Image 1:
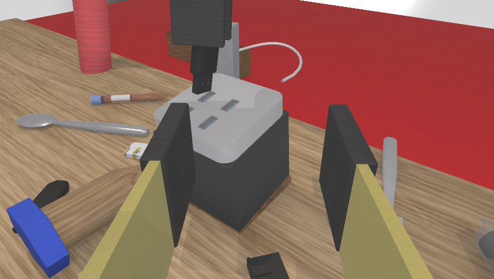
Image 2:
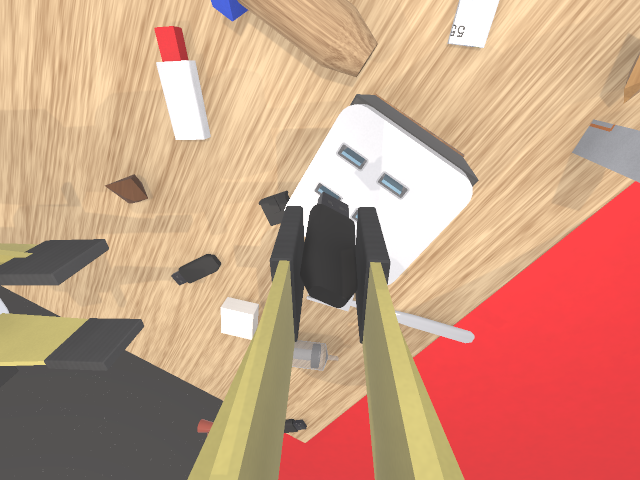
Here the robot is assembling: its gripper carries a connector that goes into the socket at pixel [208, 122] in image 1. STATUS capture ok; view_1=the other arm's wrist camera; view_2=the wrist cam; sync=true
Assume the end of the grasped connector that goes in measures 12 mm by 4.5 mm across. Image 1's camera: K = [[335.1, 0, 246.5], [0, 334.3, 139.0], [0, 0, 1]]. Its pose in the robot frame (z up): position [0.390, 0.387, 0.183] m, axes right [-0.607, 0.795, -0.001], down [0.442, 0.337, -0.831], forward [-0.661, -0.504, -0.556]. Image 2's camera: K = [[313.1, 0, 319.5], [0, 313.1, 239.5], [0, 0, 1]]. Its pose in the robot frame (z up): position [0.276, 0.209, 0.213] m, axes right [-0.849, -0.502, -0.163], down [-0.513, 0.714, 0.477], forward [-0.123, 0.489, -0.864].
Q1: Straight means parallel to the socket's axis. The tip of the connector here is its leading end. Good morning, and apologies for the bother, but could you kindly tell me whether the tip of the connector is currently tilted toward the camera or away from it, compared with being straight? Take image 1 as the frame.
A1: Toward
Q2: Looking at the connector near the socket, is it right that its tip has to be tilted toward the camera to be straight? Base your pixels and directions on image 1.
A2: No
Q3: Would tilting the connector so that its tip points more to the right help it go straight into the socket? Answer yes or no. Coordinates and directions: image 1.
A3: yes
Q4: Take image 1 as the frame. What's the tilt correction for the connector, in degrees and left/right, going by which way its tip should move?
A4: 16° right
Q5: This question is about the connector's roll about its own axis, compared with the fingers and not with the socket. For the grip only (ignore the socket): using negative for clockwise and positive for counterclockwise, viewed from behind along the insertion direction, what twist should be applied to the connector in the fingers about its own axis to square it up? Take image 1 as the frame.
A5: 30°
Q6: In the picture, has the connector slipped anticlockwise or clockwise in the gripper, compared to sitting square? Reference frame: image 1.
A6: clockwise
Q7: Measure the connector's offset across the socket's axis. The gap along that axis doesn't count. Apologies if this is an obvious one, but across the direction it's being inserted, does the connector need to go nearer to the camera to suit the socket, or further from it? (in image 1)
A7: nearer
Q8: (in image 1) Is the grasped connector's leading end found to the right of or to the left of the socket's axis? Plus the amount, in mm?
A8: 0 mm
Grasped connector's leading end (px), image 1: (201, 91)
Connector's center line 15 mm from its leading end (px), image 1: (203, 67)
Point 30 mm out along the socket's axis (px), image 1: (199, 79)
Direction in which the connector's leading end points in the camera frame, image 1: [-0.15, 0.86, 0.48]
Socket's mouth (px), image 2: (327, 194)
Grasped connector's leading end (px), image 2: (333, 202)
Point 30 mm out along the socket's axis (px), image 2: (306, 216)
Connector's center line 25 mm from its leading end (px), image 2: (331, 240)
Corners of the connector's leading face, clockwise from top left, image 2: (323, 191), (349, 205), (342, 213), (317, 199)
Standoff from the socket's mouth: 18 mm
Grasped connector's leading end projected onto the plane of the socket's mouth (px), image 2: (342, 190)
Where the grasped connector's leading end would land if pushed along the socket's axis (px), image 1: (206, 115)
